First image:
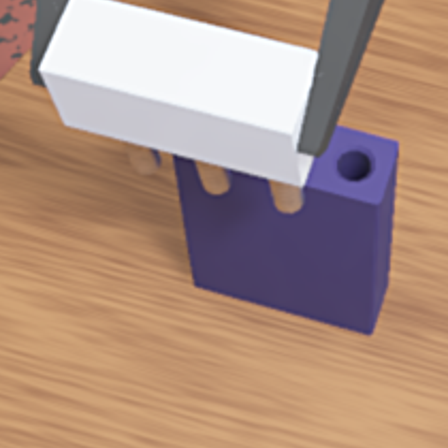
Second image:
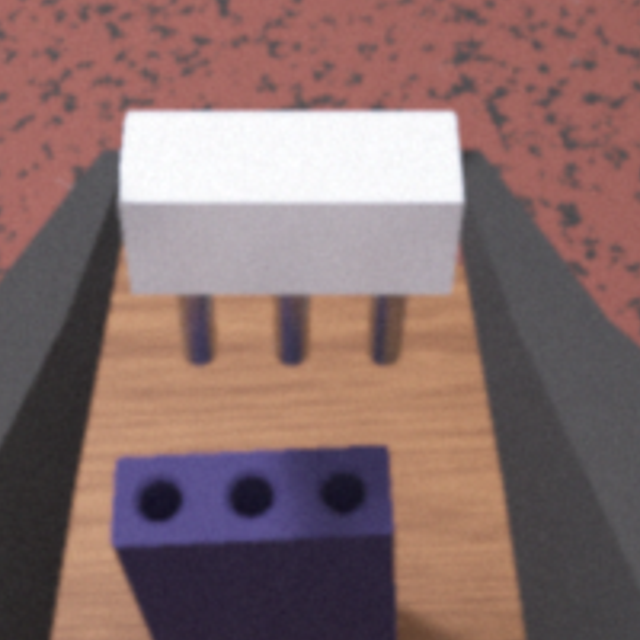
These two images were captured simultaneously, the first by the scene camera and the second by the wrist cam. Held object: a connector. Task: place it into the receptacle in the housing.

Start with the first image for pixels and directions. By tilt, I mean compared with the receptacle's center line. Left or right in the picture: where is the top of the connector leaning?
Left
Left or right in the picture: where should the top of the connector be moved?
Right
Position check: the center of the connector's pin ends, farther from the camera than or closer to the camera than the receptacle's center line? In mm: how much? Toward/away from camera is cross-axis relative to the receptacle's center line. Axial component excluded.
Closer, 11 mm
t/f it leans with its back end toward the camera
true
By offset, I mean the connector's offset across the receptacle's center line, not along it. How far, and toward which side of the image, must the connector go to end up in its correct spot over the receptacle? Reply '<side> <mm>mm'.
right 11mm
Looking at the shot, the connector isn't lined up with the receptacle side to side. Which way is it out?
Left
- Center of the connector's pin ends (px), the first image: x=217, y=180
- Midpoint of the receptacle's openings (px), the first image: x=285, y=145
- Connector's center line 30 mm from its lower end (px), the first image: x=188, y=90
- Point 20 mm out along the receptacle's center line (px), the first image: x=282, y=83
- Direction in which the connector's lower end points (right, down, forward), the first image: [0.06, 0.43, 0.90]
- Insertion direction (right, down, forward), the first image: [-0.02, 0.47, 0.88]
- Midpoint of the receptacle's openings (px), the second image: x=251, y=494
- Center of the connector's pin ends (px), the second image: x=292, y=351
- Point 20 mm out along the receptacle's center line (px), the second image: x=236, y=423
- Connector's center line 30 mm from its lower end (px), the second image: x=291, y=205
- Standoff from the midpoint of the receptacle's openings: 11 mm
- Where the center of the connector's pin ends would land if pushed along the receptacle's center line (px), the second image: x=297, y=391
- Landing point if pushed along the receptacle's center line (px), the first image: x=220, y=210
